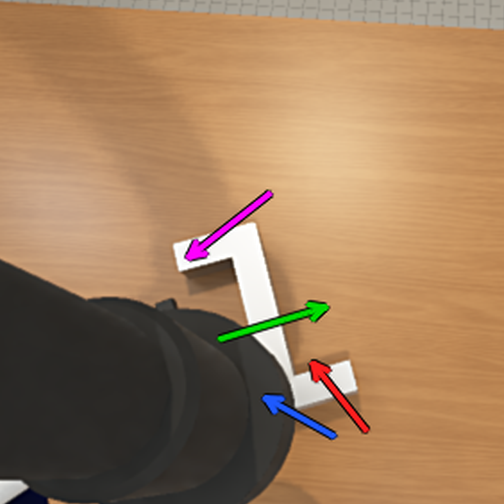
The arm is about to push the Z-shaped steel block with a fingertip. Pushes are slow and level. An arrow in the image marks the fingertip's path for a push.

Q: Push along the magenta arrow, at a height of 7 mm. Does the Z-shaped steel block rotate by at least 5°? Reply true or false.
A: true
